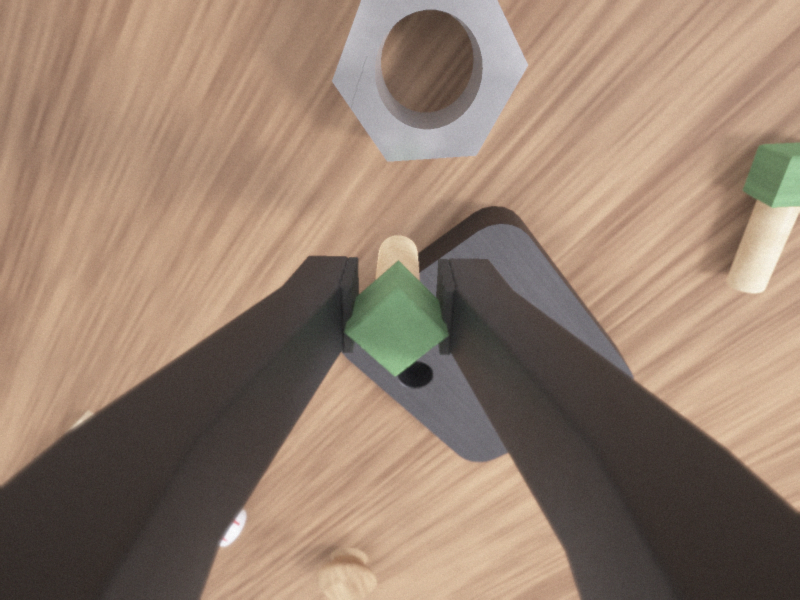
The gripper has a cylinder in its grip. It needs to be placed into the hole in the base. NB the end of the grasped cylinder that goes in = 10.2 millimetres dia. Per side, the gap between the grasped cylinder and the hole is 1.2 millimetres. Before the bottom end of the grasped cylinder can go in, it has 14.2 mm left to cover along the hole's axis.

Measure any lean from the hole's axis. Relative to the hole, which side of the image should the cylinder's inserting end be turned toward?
Right
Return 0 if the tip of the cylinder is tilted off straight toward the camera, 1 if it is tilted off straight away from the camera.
1
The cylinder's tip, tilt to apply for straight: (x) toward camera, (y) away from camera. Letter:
x
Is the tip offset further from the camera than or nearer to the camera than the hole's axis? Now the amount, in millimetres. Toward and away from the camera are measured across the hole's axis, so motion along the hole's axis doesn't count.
55 mm nearer
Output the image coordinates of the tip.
(398, 253)
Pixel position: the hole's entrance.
(415, 375)
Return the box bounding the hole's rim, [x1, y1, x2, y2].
[397, 361, 433, 388]
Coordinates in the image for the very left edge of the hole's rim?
(397, 374)
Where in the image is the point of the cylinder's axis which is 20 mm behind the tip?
(397, 284)
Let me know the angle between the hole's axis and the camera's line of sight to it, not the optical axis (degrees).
42.3
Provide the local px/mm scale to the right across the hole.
2.8
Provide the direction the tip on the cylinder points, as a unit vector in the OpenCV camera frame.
[0.01, -0.44, 0.90]
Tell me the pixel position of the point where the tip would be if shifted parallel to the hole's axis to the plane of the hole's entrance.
(399, 231)
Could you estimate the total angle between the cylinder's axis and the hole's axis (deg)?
7.1
